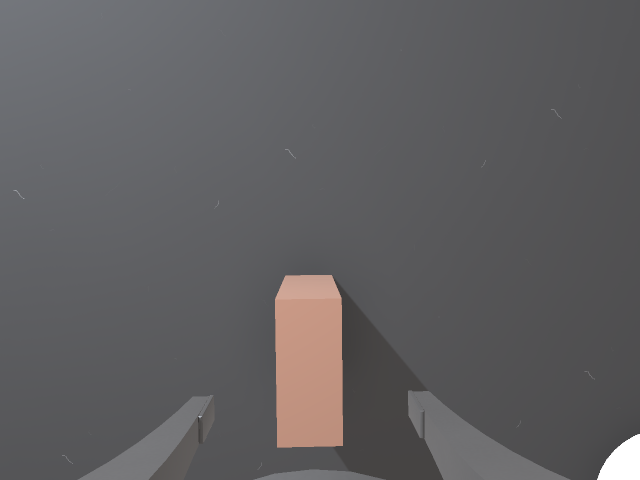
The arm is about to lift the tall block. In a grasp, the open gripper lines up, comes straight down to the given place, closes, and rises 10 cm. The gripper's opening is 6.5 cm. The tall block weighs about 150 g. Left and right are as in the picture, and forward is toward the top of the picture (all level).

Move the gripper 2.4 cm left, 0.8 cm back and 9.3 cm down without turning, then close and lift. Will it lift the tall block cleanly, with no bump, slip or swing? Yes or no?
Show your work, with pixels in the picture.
Open fingertips: [205, 351] and [326, 349]
Their height above the table: 3.9 cm
Way in: a finger hits the tall block at [332, 370].
Answer: No
